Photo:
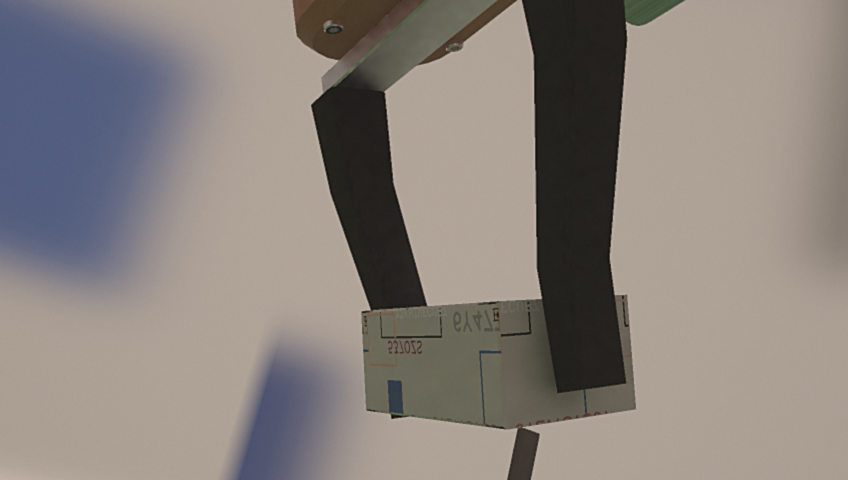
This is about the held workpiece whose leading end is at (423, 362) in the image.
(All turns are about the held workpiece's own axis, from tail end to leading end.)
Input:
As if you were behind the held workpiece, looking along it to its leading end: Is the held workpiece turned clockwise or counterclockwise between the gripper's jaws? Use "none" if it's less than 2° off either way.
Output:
Counterclockwise
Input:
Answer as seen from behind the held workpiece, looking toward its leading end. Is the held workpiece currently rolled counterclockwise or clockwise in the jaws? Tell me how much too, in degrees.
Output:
Counterclockwise, 8°
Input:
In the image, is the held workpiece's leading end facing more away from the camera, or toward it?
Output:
Toward
